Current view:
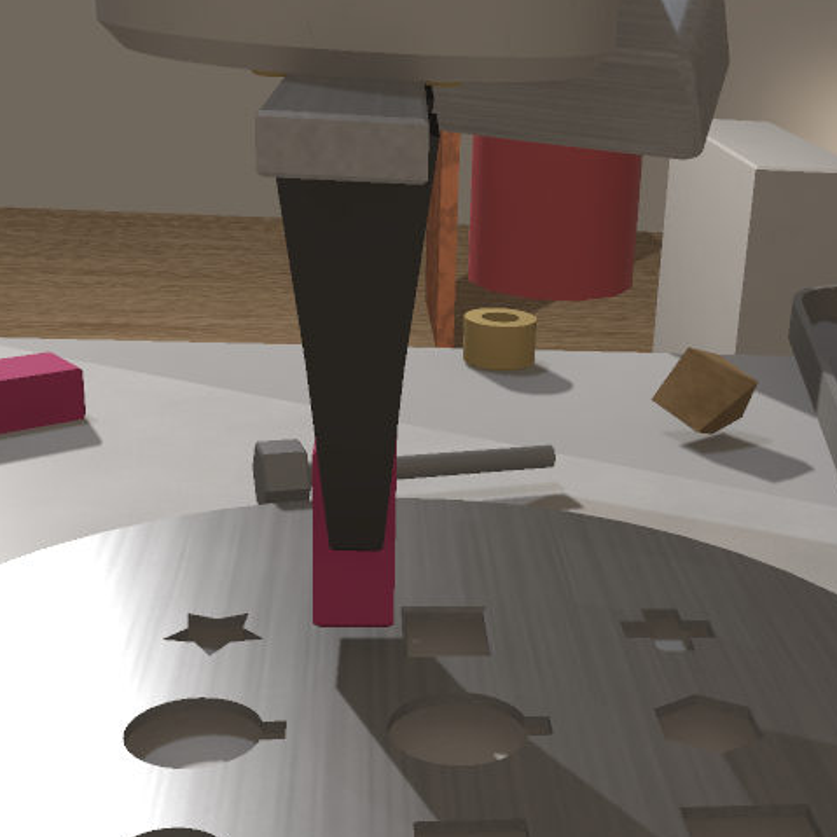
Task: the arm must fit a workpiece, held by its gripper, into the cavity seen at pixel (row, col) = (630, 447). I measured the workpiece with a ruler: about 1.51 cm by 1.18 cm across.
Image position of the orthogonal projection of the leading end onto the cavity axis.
[448, 602]
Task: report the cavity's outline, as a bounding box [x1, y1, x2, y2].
[405, 608, 491, 654]
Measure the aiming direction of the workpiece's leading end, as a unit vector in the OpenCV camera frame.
[-0.07, 0.92, 0.38]
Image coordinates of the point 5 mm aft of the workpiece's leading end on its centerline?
[355, 578]
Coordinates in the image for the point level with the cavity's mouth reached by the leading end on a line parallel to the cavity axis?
[355, 635]
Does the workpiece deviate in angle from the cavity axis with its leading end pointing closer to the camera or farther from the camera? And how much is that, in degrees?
0.0 degrees
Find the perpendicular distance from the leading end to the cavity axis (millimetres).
14.4 mm
